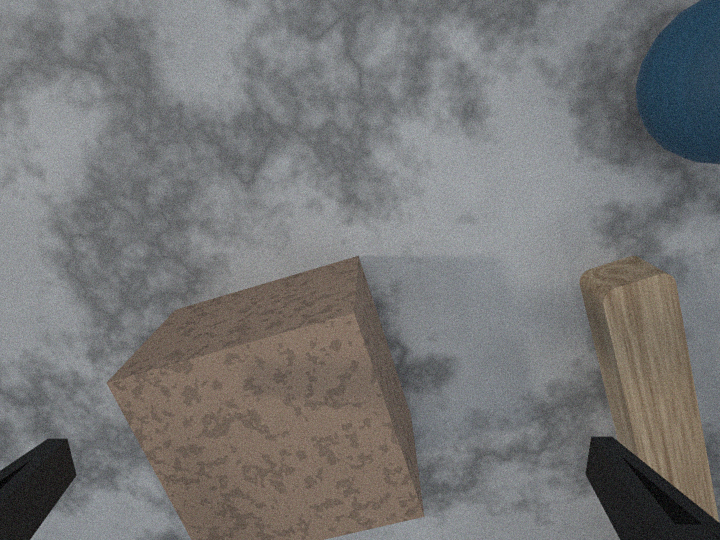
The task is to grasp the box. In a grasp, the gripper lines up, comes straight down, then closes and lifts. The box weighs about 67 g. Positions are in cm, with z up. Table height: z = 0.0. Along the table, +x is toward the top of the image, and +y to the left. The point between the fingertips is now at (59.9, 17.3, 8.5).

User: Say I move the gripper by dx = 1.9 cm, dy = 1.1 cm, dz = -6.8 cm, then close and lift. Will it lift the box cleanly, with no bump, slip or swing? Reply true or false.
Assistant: false

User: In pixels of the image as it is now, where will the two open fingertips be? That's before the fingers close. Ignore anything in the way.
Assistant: (145, 270) and (474, 266)
